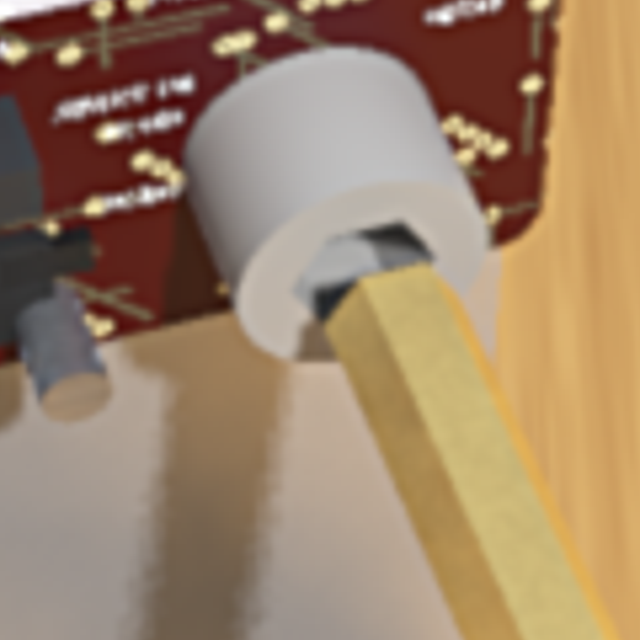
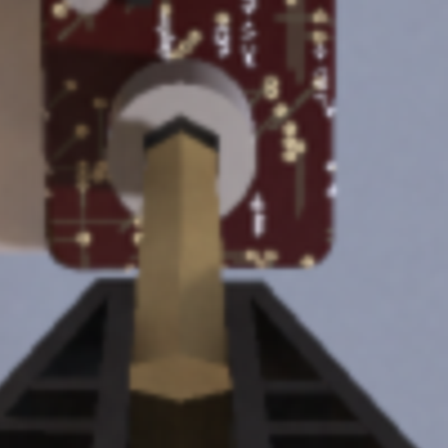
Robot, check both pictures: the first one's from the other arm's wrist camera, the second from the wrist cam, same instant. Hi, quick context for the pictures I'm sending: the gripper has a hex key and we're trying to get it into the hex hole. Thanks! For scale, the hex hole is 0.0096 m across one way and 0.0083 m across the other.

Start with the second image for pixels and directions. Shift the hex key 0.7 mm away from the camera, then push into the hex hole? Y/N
No. That move goes the wrong way. Move the hex key 0.7 mm toward the camera. Then slide it straight in.
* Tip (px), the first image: (388, 304)
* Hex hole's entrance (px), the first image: (363, 273)
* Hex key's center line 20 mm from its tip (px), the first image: (503, 555)
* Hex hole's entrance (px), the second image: (180, 156)
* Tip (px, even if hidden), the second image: (180, 170)
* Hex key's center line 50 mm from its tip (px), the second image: (179, 347)
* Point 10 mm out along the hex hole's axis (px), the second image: (181, 183)
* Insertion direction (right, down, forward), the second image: [0.01, -0.25, 0.97]
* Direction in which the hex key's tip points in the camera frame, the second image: [0.02, -0.26, 0.97]
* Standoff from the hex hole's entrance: 2.8 mm
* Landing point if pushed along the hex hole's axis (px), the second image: (180, 162)
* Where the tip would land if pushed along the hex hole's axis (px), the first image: (374, 271)
